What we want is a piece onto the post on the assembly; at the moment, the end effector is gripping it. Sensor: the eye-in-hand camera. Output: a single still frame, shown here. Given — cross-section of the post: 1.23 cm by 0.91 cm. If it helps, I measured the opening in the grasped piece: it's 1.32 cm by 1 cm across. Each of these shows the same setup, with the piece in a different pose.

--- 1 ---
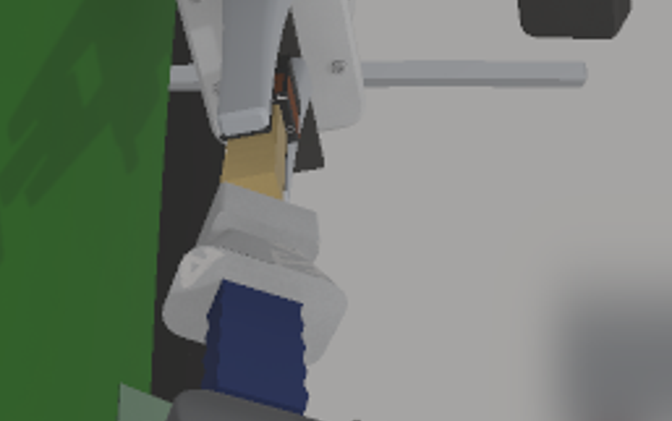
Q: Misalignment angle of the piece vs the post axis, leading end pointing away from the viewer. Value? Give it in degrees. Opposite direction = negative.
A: 1

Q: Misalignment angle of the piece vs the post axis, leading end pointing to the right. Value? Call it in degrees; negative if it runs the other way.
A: -2

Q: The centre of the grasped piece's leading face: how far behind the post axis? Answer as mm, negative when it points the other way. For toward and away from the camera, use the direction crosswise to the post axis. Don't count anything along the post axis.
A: 0.8
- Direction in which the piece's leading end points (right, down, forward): [-0.05, -0.50, 0.86]

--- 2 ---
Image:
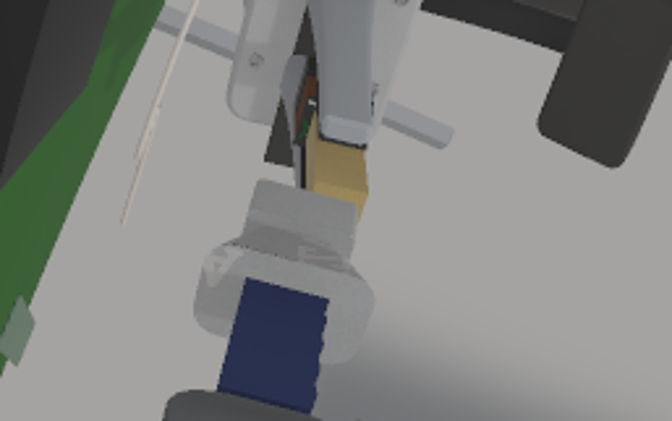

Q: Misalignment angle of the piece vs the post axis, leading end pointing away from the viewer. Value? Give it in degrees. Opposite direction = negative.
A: 1

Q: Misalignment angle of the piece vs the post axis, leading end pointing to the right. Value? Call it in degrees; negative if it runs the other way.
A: 5

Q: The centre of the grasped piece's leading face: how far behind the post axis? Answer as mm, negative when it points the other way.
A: -3.9
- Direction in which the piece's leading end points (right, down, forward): [0.09, -0.52, 0.85]

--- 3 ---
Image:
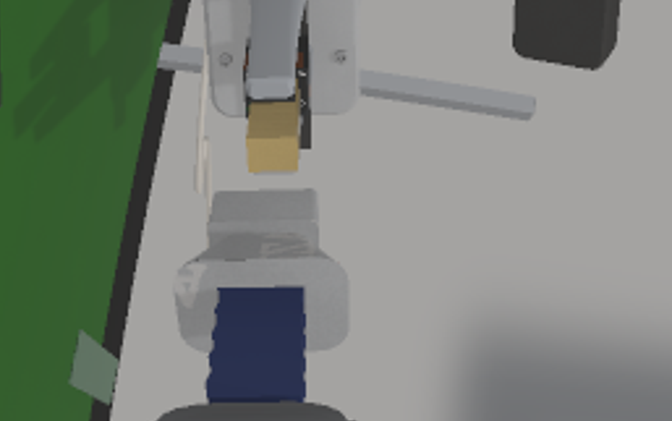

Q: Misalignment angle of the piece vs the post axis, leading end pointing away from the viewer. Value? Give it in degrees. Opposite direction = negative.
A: 0

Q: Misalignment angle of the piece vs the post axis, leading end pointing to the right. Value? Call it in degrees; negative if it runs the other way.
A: 0

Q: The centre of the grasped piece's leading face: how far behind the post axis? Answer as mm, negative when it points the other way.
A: 0.0
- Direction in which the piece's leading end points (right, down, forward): [-0.01, -0.52, 0.86]

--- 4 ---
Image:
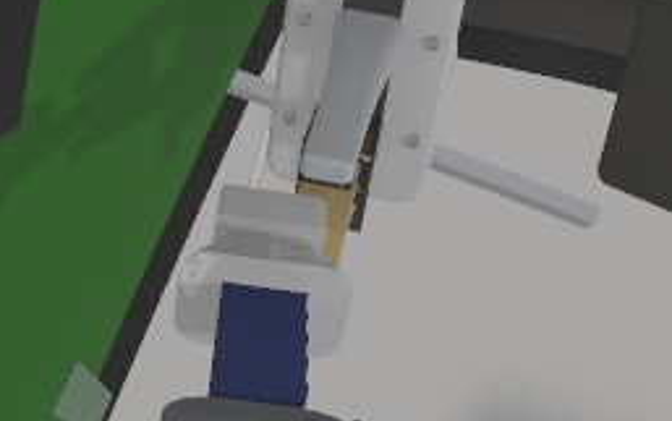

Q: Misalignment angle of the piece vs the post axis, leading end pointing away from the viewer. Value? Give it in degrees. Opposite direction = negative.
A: -1

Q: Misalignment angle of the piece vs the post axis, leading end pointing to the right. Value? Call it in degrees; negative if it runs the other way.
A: -10

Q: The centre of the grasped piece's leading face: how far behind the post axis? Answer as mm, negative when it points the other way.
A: -1.9
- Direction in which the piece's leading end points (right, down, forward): [-0.01, -0.52, 0.86]
